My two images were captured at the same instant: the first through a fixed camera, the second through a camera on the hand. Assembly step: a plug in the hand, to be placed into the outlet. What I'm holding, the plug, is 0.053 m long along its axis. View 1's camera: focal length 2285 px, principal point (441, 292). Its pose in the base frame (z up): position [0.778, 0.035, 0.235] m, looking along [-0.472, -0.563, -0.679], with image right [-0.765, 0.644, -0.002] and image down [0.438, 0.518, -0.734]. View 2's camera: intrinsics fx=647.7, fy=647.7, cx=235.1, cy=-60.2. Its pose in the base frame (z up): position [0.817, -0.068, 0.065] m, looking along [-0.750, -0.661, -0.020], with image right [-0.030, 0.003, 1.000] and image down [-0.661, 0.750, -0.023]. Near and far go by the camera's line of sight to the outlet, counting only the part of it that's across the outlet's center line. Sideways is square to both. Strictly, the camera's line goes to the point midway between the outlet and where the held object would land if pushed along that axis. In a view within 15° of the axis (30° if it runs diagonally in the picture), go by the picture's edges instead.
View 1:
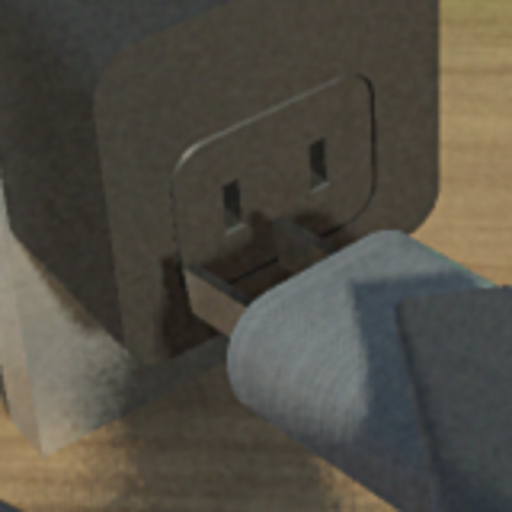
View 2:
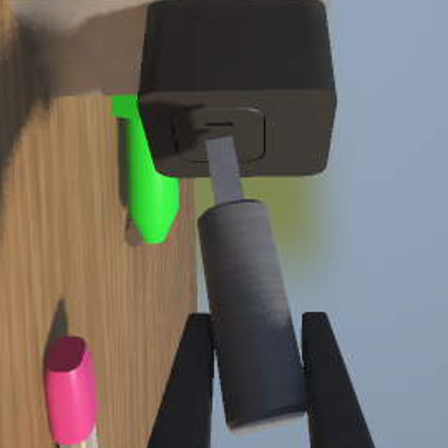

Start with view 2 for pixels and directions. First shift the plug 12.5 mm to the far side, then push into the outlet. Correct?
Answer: No. Swing the plug's rear end 10.7° left and 2.3° to the near side, pivoting on its tip. Then make that move, and guide it straight in.
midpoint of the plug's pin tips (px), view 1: (235, 262)
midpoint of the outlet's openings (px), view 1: (277, 185)
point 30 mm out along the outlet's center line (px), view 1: (428, 318)
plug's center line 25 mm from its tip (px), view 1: (368, 344)
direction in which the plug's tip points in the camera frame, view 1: [-0.64, -0.37, 0.67]
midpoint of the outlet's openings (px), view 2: (219, 137)
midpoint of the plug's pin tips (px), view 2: (219, 149)
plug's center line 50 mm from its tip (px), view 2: (265, 401)
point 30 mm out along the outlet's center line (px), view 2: (217, 259)
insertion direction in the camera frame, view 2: [0.00, -0.73, 0.69]
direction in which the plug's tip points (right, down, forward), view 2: [-0.19, -0.74, 0.64]
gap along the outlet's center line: 9.3 mm
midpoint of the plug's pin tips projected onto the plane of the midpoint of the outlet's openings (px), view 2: (220, 113)
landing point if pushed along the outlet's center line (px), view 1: (191, 221)
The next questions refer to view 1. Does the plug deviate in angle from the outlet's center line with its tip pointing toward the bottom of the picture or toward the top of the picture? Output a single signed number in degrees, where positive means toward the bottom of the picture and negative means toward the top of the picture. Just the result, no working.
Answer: +7.9
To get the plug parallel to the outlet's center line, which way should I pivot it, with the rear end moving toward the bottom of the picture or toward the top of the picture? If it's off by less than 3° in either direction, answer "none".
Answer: down
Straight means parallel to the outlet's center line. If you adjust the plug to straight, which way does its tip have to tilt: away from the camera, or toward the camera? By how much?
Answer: Toward the camera, 7.6 degrees
